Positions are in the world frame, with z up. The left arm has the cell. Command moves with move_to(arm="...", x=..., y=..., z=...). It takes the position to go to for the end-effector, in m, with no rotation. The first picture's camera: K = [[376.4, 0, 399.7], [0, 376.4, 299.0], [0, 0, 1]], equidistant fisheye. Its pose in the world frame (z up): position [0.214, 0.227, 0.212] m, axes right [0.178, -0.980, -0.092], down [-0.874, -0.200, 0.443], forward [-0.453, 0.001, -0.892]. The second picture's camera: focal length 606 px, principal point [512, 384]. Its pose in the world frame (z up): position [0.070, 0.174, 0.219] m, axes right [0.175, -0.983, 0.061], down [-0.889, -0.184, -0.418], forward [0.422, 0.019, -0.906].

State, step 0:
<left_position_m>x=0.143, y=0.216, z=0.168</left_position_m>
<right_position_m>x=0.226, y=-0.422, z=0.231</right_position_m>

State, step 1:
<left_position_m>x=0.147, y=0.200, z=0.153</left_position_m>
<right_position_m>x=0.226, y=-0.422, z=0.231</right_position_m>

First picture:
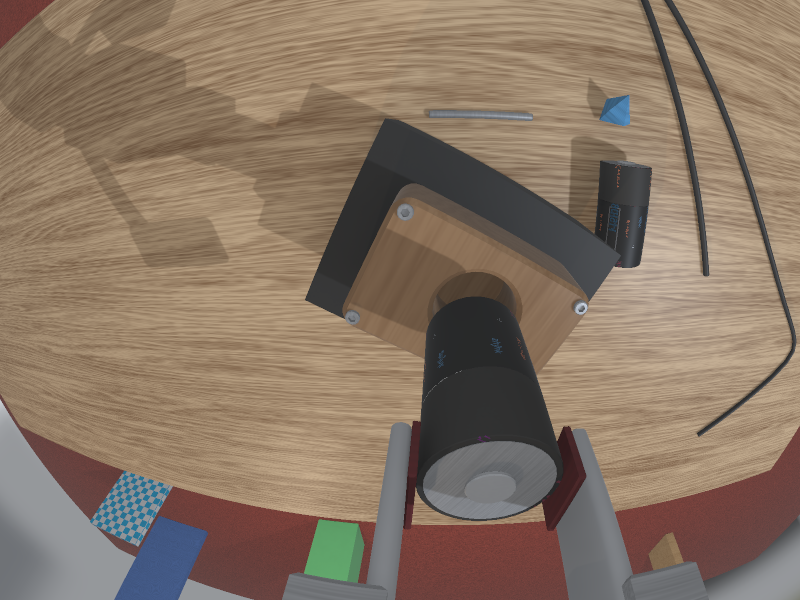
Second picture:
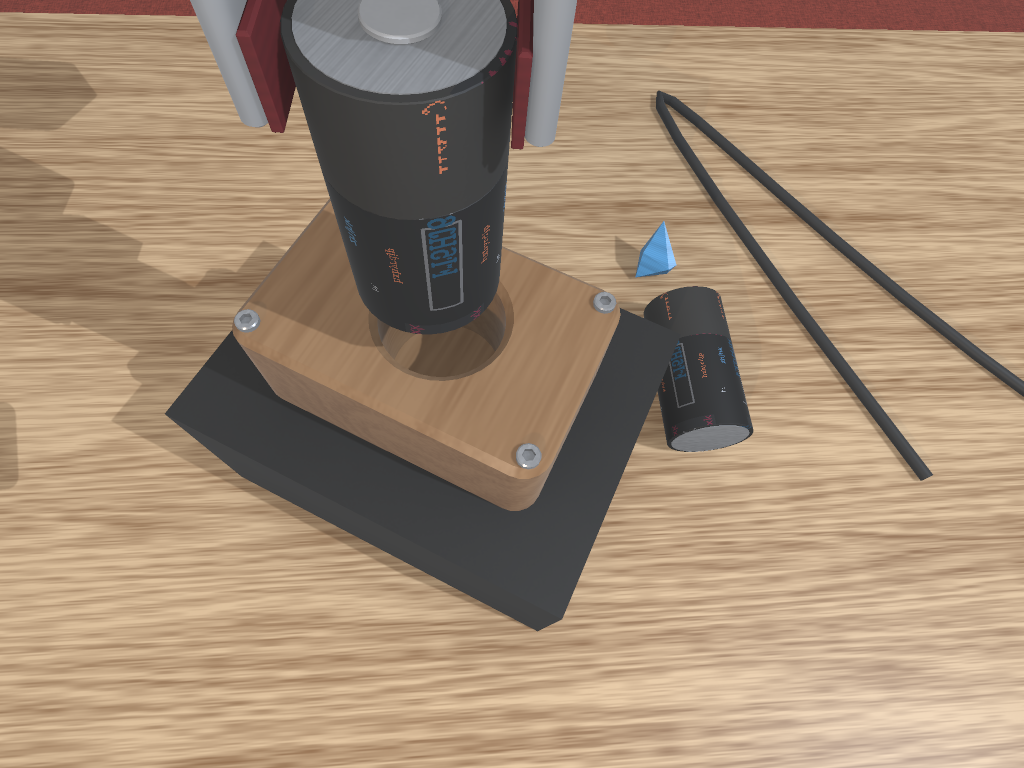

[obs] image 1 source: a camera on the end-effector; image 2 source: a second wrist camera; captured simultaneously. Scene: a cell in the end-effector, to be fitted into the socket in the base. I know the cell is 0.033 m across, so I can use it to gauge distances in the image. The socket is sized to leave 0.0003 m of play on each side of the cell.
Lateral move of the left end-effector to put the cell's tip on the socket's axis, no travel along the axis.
move_to(arm="left", x=0.147, y=0.198, z=0.153)
